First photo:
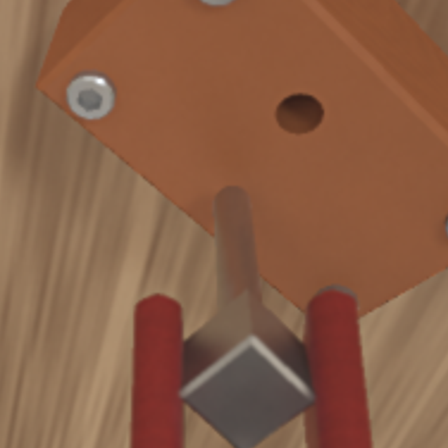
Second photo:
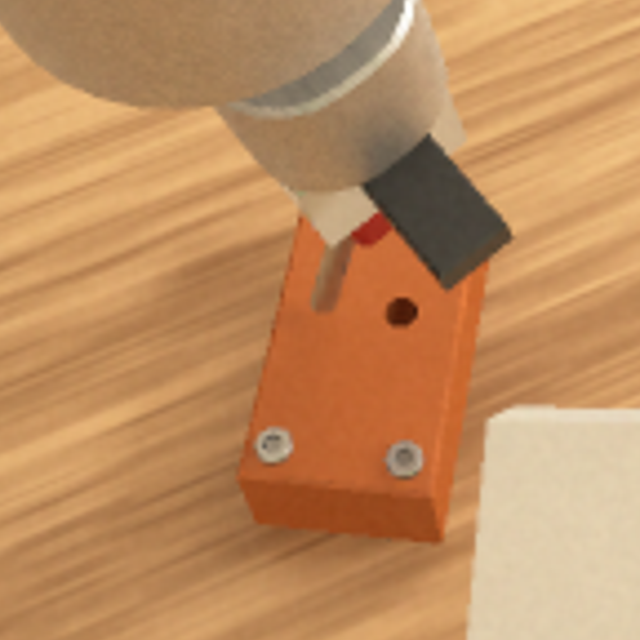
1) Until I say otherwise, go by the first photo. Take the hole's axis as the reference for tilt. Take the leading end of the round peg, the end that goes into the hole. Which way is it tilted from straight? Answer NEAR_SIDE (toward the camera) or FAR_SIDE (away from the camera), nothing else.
FAR_SIDE
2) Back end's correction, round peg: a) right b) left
b
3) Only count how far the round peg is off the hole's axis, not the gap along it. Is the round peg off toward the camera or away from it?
away
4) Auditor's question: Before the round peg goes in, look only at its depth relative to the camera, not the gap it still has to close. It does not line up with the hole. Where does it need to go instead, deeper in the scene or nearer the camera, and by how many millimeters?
Nearer the camera, 10.9 mm
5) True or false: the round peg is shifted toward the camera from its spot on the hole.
False
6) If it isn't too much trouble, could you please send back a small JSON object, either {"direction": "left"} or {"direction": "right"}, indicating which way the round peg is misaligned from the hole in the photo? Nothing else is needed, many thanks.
{"direction": "left"}
